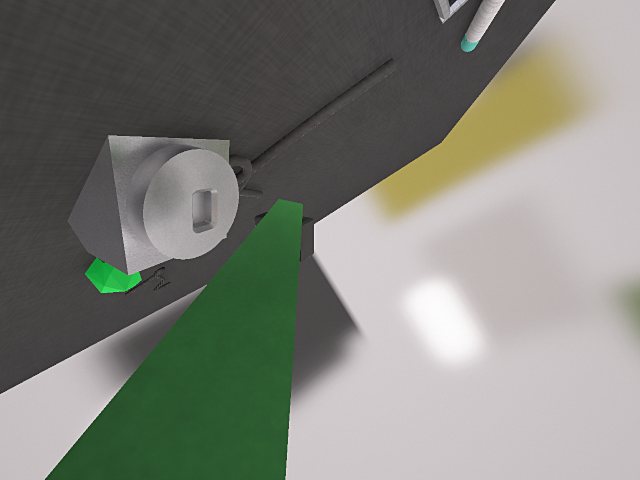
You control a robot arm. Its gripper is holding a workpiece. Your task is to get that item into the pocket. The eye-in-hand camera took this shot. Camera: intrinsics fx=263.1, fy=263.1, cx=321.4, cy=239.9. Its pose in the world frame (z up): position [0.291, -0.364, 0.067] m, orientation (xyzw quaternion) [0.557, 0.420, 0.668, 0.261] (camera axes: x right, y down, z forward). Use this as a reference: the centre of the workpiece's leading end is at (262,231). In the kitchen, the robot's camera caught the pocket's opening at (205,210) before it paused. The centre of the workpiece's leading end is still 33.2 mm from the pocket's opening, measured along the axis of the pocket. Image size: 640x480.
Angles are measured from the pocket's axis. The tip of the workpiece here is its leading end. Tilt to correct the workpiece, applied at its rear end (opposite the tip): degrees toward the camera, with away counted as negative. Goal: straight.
-6°
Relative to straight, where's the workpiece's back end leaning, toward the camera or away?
It's leaning toward the camera.
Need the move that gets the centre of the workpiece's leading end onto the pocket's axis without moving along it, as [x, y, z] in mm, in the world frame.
[-0.8, -0.7, -0.1]
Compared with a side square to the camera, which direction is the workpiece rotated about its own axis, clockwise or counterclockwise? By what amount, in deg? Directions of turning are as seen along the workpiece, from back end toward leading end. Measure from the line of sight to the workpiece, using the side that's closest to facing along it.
counterclockwise, 23 degrees
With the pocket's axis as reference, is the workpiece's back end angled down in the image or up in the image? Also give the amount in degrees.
up, 8 degrees
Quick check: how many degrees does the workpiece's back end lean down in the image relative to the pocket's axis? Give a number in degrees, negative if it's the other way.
-8
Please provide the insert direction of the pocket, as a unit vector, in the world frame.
[0.50, -0.47, -0.73]
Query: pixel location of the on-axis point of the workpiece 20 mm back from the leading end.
(301,238)
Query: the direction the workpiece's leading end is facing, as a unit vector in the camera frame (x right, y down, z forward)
[-0.89, -0.16, 0.42]
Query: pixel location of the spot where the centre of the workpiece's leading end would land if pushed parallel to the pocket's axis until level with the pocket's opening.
(207,210)
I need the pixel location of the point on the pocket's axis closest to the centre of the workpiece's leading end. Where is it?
(260,231)
